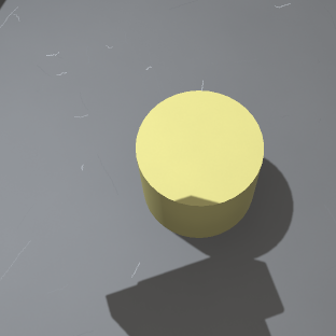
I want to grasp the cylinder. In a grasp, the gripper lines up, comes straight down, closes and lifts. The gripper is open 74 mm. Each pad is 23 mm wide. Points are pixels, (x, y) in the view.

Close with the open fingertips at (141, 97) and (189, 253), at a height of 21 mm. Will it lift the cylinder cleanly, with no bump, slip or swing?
Yes.
